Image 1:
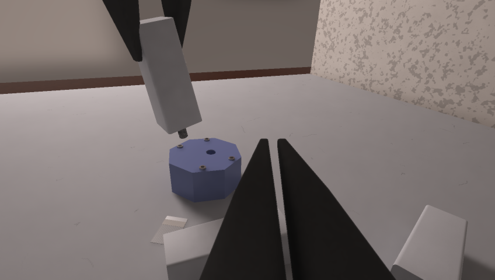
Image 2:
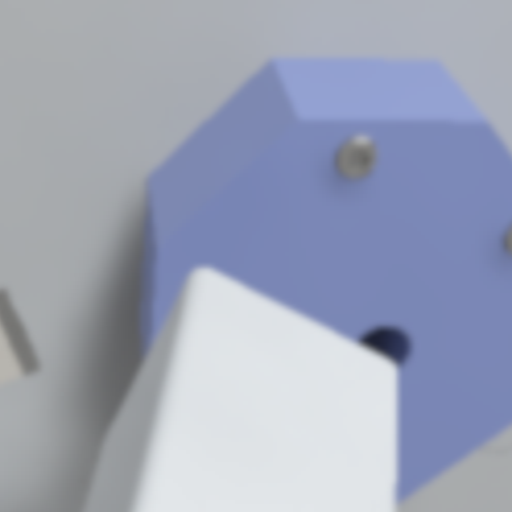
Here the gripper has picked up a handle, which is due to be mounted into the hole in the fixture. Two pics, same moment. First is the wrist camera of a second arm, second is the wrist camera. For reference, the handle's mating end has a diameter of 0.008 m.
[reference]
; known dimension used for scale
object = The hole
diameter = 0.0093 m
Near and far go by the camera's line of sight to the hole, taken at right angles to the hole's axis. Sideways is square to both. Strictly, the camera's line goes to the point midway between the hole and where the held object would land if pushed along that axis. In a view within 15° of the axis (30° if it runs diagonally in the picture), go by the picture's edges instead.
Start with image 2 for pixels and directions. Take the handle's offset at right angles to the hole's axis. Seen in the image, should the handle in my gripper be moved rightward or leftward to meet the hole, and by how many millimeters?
Rightward, 19.5 mm
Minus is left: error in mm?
-19.5 mm
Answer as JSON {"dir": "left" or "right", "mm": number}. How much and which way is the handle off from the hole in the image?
{"dir": "left", "mm": 19.5}
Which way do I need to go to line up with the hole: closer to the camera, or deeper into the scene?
Deeper into the scene.
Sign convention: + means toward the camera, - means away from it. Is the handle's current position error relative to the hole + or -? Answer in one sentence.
The error is +.
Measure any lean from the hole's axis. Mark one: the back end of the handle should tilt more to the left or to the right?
right
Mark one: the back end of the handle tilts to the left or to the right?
left
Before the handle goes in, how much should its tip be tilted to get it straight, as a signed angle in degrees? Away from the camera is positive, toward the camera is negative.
-8°
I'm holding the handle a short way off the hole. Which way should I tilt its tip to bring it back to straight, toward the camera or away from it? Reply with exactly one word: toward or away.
toward
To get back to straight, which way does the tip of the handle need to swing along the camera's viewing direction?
Toward the camera
